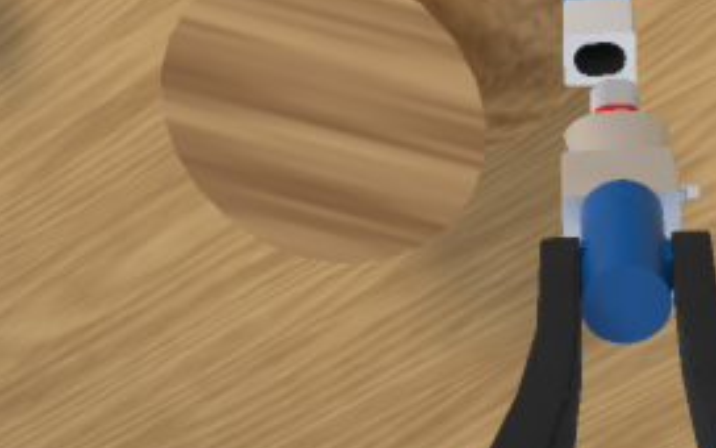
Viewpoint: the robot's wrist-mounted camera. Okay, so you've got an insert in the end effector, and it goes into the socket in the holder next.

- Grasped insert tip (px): (614, 92)
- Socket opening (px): (599, 59)
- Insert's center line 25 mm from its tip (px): (619, 184)
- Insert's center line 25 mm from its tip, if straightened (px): (619, 184)

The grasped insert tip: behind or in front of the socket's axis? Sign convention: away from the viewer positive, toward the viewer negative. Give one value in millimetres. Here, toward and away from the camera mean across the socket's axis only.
+3.1

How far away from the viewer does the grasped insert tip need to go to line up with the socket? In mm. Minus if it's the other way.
-3.1

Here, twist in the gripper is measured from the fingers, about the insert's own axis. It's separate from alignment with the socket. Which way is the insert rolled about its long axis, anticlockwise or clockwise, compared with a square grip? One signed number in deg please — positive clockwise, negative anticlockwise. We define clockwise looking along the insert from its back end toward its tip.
0

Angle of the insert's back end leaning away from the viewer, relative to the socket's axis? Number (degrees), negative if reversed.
0

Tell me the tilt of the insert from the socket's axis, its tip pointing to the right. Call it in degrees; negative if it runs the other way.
0

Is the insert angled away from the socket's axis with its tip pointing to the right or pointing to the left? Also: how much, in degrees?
0°
